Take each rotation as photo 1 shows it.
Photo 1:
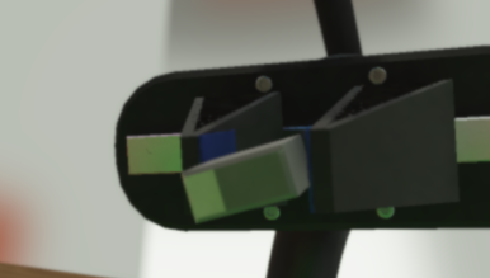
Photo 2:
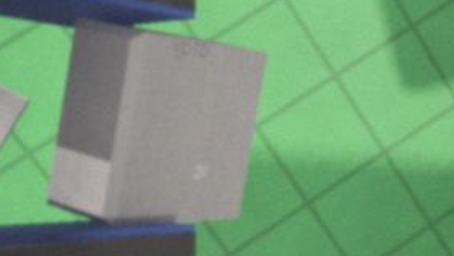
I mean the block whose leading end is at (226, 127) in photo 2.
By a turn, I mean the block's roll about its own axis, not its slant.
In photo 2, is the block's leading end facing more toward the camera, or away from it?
Away
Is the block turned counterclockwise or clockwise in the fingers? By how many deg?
Counterclockwise, 13 degrees
